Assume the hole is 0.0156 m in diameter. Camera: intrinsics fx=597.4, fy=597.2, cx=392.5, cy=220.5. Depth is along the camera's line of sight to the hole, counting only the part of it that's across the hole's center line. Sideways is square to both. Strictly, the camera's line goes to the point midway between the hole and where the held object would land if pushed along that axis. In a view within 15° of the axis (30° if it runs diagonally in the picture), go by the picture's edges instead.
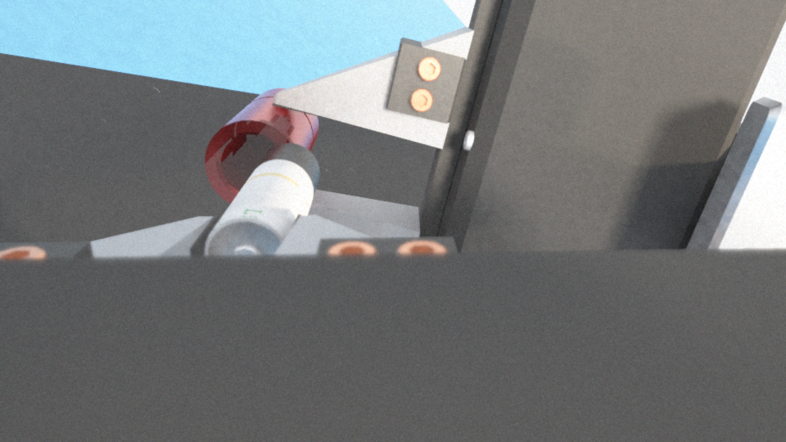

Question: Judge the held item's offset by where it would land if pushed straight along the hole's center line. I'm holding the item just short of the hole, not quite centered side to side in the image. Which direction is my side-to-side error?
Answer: Rightward.
